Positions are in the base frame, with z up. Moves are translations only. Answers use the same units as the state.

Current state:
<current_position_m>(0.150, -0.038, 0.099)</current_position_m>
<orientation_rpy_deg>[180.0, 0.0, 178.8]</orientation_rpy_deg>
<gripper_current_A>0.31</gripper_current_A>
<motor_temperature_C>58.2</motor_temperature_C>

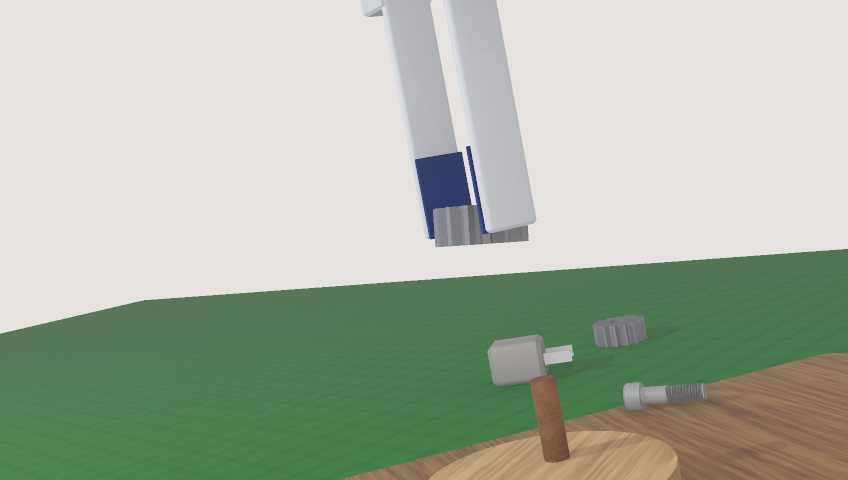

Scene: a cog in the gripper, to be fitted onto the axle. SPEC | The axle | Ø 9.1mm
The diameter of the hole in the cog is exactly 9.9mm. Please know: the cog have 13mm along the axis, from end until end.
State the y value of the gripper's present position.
-0.038 m
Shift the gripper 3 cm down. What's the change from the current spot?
(0.000, 0.000, -0.030)
